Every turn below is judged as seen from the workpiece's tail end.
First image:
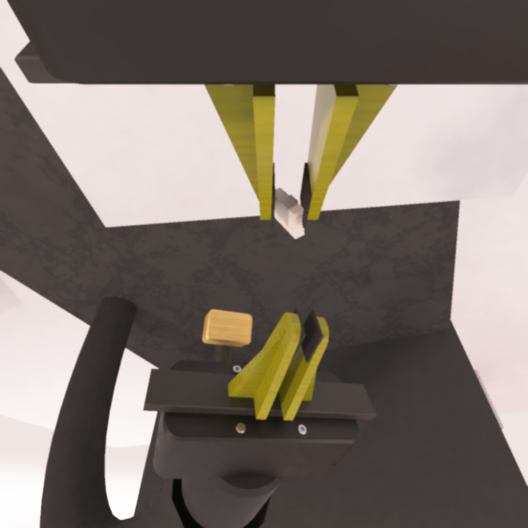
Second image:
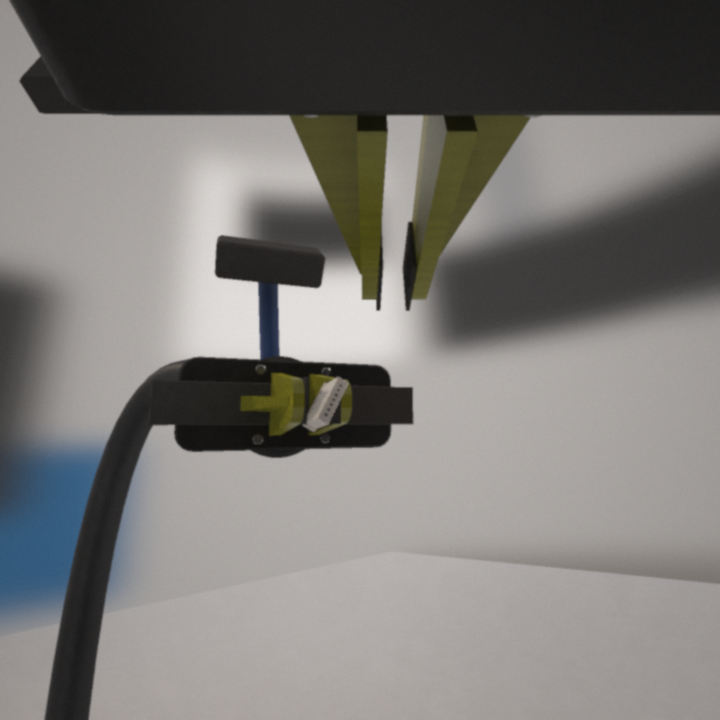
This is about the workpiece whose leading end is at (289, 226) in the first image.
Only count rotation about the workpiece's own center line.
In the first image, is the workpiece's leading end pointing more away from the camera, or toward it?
away

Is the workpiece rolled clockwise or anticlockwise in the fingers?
anticlockwise

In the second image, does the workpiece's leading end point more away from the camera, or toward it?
toward
